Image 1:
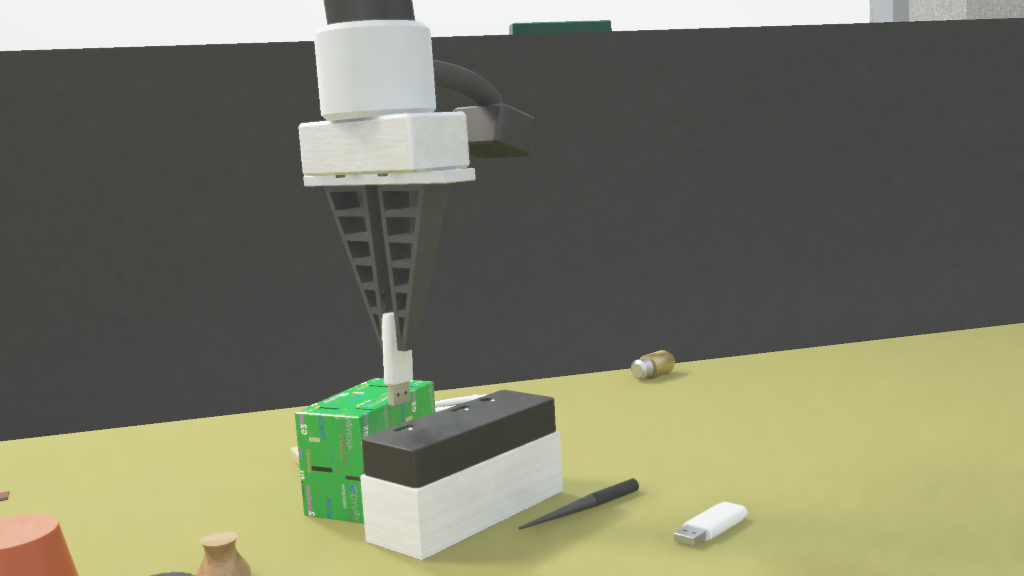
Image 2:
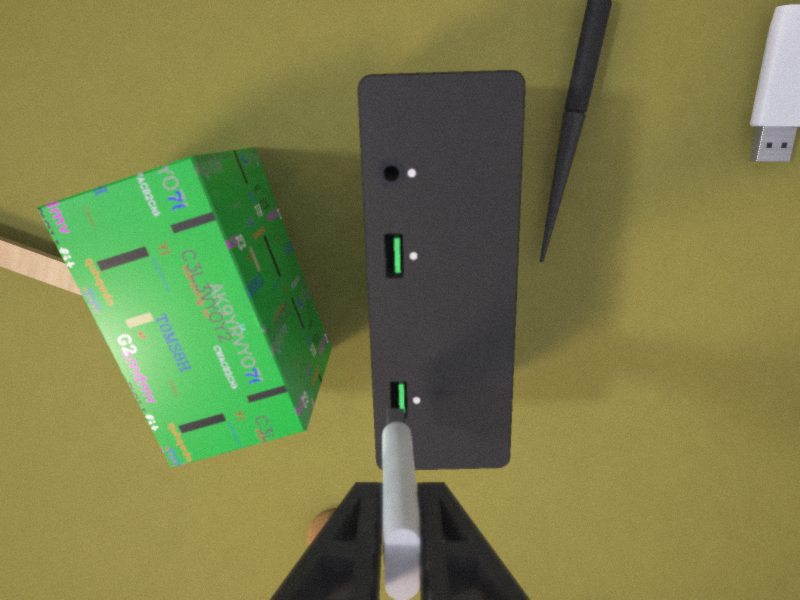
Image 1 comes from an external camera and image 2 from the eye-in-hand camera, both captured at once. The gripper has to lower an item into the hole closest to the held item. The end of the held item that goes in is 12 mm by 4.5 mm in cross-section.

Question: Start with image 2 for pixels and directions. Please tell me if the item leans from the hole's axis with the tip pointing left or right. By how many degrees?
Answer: Left, 2°

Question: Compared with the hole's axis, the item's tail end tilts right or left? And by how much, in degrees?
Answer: Right, 2°

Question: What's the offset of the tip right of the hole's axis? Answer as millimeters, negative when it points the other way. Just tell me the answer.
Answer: -1

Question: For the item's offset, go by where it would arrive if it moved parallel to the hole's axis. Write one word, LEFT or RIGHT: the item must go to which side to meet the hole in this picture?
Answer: RIGHT

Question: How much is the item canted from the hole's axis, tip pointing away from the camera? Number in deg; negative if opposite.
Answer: 1

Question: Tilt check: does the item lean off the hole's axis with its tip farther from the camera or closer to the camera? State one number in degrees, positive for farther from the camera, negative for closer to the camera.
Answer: 1

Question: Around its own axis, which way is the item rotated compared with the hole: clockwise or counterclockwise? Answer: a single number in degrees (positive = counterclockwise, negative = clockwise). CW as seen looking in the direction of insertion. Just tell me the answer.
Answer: -2

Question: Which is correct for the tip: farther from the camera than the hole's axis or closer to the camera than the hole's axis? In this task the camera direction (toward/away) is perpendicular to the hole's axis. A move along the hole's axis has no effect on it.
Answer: Farther

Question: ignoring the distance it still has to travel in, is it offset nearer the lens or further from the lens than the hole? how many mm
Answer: further from the lens, 1 mm

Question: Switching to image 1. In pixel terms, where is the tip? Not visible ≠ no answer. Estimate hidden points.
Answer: (399, 403)

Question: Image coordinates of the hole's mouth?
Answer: (403, 428)

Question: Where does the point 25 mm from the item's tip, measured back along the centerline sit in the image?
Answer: (397, 358)

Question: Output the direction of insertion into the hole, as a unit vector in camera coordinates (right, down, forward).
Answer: [0.06, 0.99, 0.15]

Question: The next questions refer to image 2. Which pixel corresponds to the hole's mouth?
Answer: (398, 400)

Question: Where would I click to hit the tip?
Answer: (395, 427)

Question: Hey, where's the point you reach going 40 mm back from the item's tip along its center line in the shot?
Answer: (400, 529)

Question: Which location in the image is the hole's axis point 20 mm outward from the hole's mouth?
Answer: (398, 437)

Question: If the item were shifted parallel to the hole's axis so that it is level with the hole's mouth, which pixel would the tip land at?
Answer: (396, 402)

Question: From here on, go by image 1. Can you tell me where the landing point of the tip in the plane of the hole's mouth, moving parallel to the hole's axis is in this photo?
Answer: (401, 428)

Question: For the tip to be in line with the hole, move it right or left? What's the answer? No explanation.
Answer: Right
